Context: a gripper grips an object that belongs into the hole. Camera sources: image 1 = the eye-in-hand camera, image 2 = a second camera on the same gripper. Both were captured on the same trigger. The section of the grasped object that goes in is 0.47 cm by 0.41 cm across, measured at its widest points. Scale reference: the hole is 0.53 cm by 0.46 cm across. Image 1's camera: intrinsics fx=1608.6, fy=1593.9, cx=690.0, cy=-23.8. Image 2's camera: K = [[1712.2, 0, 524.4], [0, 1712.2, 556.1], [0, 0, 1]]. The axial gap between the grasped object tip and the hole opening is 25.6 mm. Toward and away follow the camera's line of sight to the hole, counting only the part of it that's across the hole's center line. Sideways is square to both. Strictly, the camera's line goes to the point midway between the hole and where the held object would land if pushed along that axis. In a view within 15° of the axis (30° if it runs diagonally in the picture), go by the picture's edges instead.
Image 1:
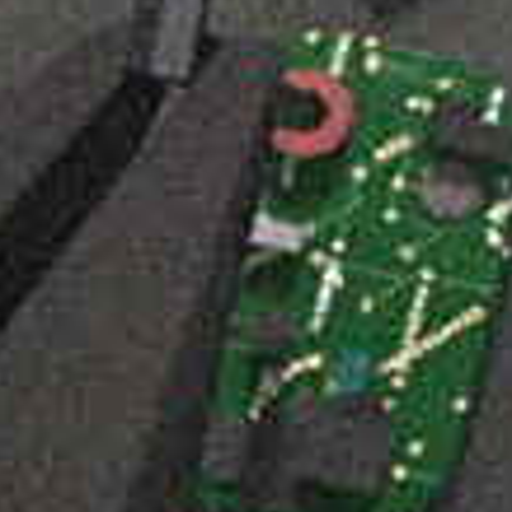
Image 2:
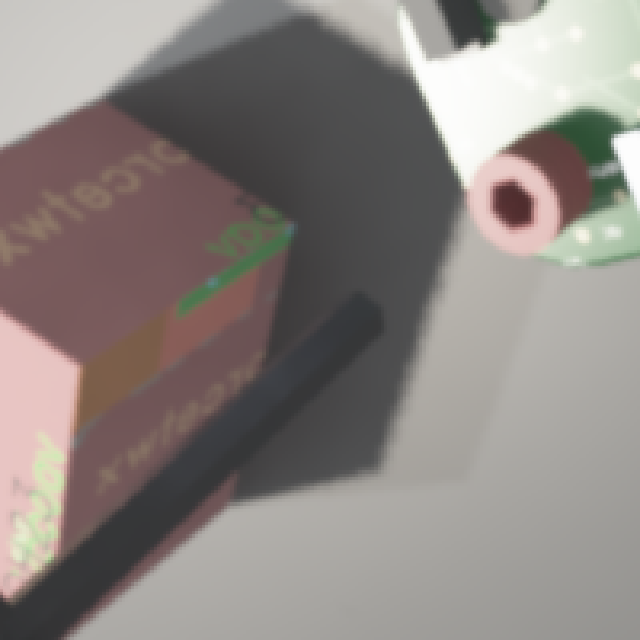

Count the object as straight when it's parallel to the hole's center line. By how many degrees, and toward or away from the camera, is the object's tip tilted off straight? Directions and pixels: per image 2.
2 degrees, toward the camera.
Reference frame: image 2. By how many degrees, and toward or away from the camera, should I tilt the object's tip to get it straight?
2 degrees, away from the camera.
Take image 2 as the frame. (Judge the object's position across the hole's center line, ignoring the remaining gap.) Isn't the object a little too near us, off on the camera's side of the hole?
Yes
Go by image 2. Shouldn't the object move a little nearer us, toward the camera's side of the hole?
No
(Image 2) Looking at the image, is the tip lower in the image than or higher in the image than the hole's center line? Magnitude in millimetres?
0 mm
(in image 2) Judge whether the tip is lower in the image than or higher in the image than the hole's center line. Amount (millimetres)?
0 mm
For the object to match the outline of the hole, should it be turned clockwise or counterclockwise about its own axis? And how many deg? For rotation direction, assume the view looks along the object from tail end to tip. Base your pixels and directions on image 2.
6° clockwise
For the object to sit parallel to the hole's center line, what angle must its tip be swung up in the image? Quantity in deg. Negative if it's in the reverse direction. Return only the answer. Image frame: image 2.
-4
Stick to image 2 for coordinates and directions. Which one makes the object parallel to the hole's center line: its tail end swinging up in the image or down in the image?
Up
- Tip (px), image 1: [293, 110]
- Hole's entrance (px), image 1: [306, 112]
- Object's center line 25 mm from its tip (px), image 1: [249, 86]
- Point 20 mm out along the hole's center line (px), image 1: [293, 101]
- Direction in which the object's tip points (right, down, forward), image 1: [-0.09, 0.16, 0.98]
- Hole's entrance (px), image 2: [512, 205]
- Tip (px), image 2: [365, 312]
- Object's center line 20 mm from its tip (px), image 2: [225, 441]
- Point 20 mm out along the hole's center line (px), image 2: [396, 294]
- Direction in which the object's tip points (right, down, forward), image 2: [0.48, -0.59, 0.65]
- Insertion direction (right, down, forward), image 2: [0.51, -0.53, 0.68]
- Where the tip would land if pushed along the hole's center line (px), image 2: [517, 195]
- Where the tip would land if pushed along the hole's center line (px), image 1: [310, 121]
